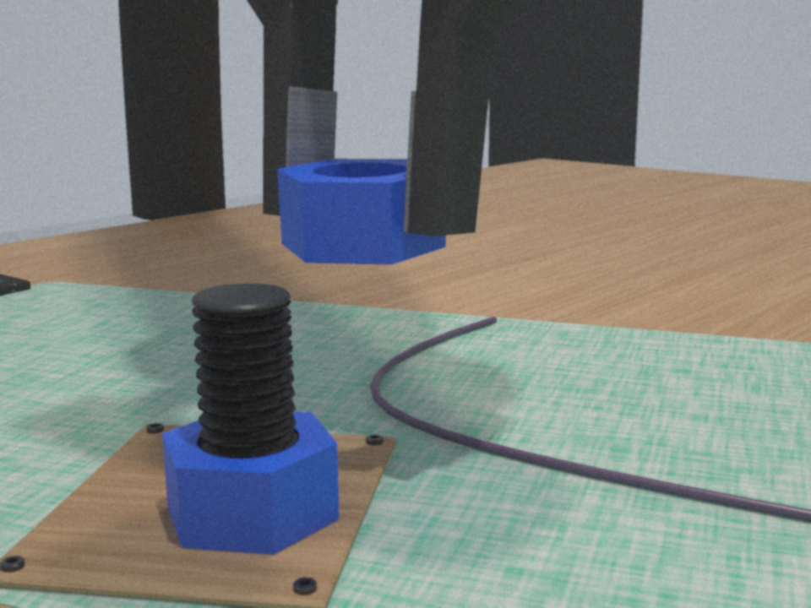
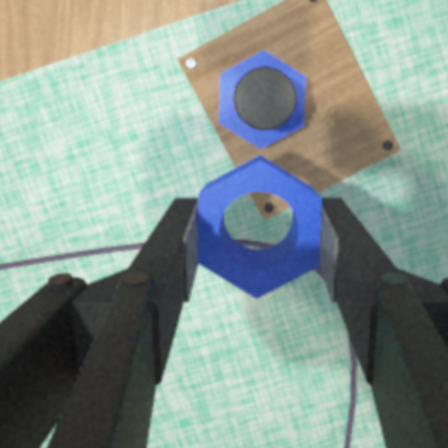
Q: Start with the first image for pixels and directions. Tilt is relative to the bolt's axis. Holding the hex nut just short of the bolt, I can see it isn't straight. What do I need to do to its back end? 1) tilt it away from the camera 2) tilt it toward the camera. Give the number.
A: 1
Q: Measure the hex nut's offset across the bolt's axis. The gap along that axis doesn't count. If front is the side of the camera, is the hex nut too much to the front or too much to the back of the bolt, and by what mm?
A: Too much to the back, 29.3 mm.
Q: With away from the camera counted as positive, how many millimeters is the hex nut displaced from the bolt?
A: 29.3 mm
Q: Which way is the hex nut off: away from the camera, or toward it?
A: away
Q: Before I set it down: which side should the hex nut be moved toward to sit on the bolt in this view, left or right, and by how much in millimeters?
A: Left, 30.6 millimeters
